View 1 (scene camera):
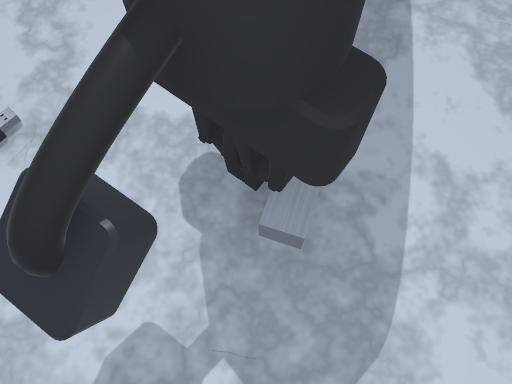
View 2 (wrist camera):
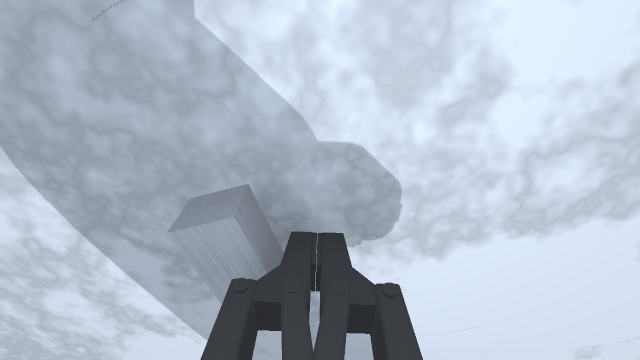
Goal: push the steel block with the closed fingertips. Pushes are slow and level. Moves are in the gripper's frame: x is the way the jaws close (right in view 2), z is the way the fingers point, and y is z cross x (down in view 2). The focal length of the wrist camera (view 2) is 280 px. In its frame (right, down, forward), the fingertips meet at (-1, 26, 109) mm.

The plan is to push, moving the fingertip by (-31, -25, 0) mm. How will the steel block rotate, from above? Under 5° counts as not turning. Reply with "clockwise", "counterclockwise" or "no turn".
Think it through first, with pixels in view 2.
The push goes from (316, 246) to (226, 191).
In view 2, it goes mostly left.
The center of mass is at (236, 248). Projected to the push's height, it's at (239, 239).
The push's line passes above the center of mass.
Pushing left, above the center of mass, turns it counterclockwise.
Answer: counterclockwise
